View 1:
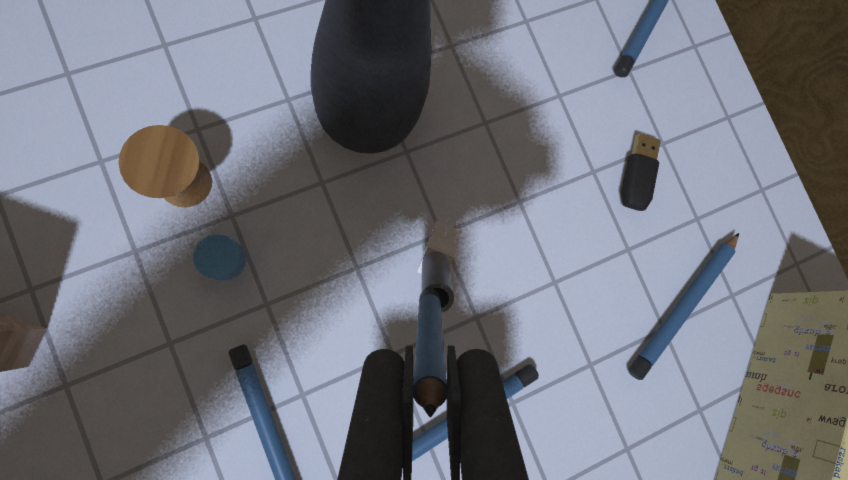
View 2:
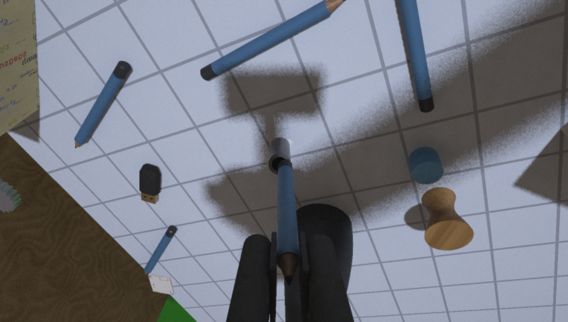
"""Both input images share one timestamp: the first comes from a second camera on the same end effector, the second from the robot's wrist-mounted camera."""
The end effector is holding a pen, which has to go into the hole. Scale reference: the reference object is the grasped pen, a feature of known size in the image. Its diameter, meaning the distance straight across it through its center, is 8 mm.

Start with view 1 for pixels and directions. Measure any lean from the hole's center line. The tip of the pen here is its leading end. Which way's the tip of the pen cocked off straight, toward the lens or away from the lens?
Away
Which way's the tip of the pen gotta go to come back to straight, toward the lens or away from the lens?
Toward
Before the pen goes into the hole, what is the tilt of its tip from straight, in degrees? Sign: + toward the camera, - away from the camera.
-6°
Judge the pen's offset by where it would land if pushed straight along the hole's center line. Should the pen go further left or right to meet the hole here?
right
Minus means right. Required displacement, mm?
-3.1 mm
